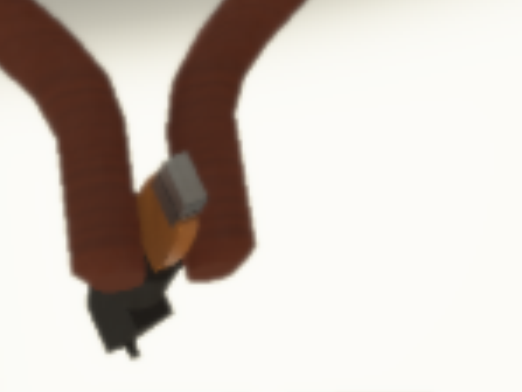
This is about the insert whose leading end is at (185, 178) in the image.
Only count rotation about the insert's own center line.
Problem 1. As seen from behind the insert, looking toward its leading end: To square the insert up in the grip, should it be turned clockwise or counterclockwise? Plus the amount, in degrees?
18 deg counterclockwise

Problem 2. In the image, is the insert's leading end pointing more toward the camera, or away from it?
toward

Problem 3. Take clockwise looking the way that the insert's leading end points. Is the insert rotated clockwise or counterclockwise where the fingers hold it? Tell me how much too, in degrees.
18 deg clockwise

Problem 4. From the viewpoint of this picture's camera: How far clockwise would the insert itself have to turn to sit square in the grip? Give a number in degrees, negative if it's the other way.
18

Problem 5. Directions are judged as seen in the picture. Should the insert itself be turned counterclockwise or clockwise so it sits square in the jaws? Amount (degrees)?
18 deg clockwise
